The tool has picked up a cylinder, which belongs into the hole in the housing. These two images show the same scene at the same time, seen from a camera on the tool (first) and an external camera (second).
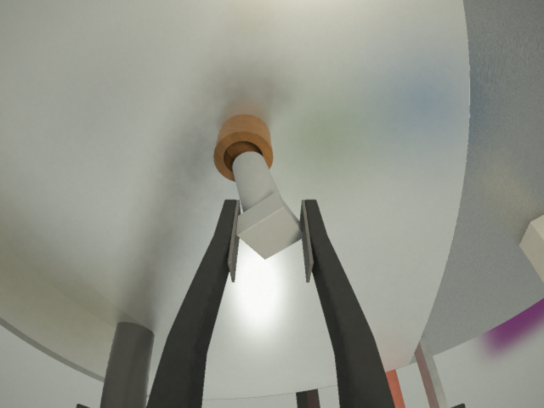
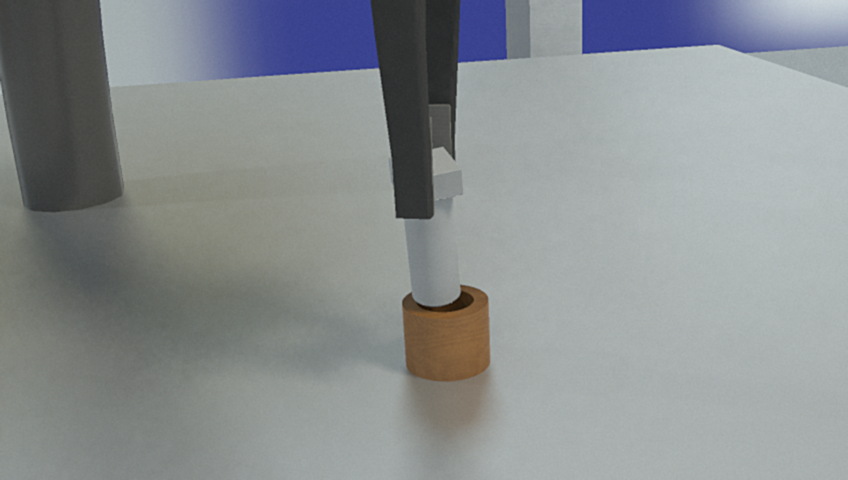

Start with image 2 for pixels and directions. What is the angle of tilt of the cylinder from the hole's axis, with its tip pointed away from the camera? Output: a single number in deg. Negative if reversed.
10
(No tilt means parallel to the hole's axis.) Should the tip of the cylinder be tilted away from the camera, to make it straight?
No
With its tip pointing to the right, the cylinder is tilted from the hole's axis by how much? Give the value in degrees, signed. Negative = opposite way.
2
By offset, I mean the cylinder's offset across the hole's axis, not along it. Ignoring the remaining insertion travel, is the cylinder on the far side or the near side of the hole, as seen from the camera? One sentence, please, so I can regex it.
It is on the near side.
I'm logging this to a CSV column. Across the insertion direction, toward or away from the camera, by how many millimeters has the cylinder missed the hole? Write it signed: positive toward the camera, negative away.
3
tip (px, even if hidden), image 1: (248, 165)
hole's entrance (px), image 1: (243, 158)
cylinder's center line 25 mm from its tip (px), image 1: (255, 186)
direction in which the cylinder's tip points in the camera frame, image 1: [-0.24, -0.61, 0.75]
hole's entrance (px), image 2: (445, 300)
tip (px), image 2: (436, 295)
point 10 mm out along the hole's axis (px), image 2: (444, 280)
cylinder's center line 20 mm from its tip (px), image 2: (433, 258)
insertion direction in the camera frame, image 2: [0.05, 0.94, 0.33]
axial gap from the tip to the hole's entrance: 4 mm
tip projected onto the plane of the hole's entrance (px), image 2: (437, 303)
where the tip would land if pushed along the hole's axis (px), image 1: (248, 162)
